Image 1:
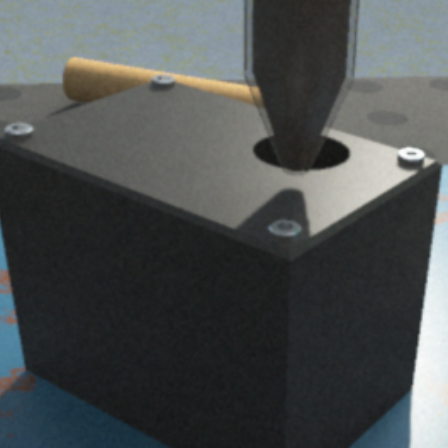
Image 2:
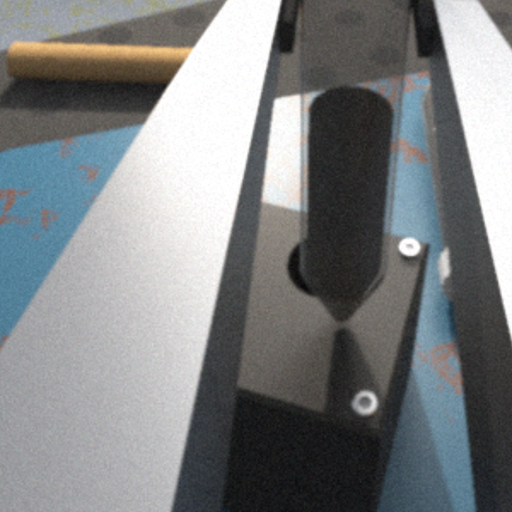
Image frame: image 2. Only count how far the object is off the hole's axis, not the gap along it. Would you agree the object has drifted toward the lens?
Yes
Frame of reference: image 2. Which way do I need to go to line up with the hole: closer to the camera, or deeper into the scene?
Deeper into the scene.
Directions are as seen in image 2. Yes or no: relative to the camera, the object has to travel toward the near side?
No
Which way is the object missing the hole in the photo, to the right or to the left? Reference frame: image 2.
It's missing it to the right.
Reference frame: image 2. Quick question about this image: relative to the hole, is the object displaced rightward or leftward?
It's displaced rightward.
